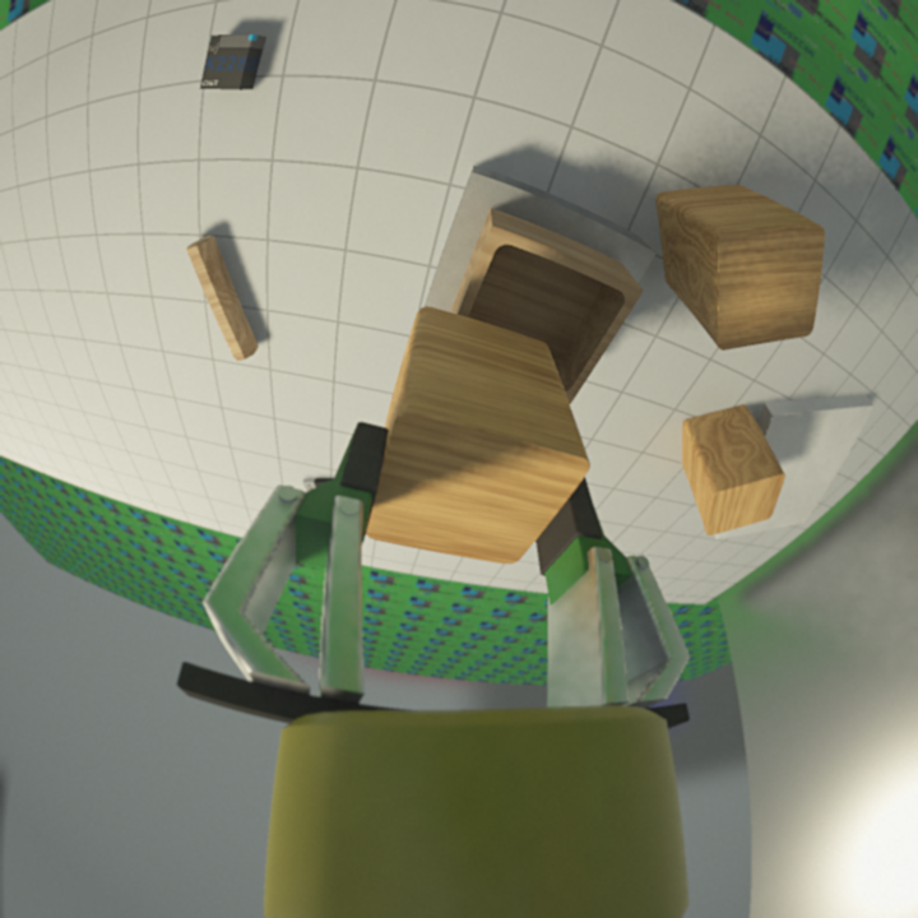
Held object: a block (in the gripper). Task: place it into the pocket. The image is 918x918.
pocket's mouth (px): [538, 325]
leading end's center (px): [465, 380]
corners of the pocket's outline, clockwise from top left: [499, 240], [629, 295], [566, 395], [451, 357]
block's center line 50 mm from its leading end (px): [467, 457]
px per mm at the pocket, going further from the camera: 2.0
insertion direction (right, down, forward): [0.05, -0.74, 0.68]
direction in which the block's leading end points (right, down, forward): [0.00, -0.68, 0.73]
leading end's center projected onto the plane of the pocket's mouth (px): [466, 367]
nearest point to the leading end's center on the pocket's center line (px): [541, 337]
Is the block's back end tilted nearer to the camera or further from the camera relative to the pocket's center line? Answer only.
nearer
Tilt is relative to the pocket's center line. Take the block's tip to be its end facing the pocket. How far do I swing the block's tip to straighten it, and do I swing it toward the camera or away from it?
4.0°, toward the camera
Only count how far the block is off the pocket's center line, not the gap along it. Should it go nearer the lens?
Yes
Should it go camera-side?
Yes.
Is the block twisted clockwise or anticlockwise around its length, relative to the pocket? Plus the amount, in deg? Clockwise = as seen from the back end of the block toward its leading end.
0.0 degrees
